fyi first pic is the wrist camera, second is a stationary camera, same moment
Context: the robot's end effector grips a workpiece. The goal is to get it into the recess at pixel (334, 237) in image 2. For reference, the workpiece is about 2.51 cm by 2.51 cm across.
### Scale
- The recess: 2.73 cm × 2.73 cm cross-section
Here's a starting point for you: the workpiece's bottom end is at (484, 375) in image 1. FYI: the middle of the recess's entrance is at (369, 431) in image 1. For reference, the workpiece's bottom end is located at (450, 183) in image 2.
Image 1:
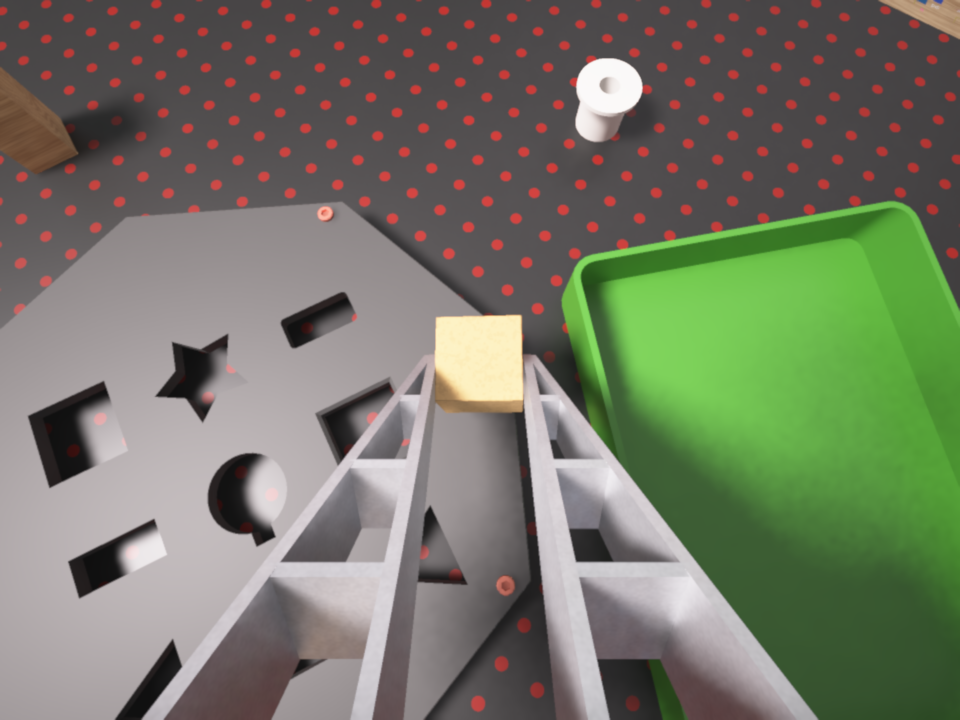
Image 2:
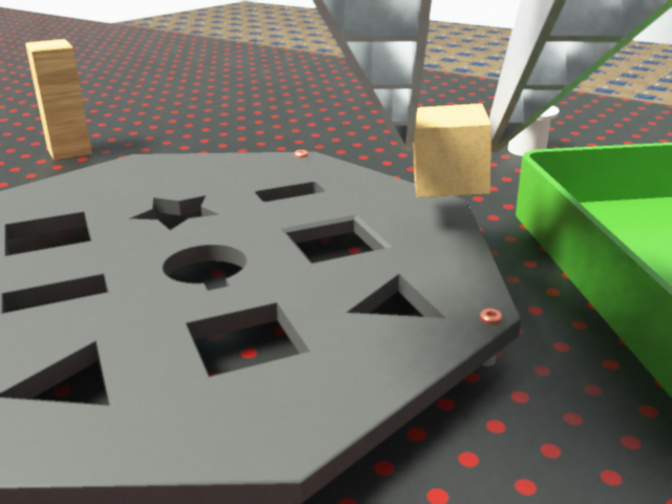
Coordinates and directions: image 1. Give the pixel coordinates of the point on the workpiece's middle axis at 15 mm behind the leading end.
(480, 365)

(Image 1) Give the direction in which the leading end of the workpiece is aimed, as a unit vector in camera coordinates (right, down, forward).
[0.07, 0.24, 0.97]

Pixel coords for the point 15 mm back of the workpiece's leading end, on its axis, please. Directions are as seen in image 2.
(449, 143)

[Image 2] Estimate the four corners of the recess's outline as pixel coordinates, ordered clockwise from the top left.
(285, 229), (354, 216), (387, 246), (313, 261)

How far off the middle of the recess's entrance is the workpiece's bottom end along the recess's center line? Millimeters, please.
14.3 mm

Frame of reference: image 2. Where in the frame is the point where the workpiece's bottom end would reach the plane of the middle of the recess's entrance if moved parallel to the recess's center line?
(447, 219)

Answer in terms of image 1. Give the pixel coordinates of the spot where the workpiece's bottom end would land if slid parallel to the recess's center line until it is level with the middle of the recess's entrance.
(483, 383)

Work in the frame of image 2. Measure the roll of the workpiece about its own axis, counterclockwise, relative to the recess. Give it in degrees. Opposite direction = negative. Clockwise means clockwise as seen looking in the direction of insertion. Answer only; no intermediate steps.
-27.1

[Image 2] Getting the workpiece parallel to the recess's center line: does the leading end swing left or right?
left

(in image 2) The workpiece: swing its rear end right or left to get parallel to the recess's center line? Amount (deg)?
4.1 degrees right

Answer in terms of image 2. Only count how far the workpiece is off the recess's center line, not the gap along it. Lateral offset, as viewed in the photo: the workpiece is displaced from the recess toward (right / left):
Right

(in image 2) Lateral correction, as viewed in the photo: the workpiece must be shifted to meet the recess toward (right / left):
Left

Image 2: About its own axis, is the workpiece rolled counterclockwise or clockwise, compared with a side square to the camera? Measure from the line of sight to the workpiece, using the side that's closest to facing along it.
counterclockwise

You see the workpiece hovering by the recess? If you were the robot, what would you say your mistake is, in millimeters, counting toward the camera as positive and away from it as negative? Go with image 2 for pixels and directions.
-18.1 mm

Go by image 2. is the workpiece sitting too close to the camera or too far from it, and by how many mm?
too far from the camera, 18.1 mm

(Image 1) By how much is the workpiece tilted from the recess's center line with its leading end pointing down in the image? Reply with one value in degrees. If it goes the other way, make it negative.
0.6
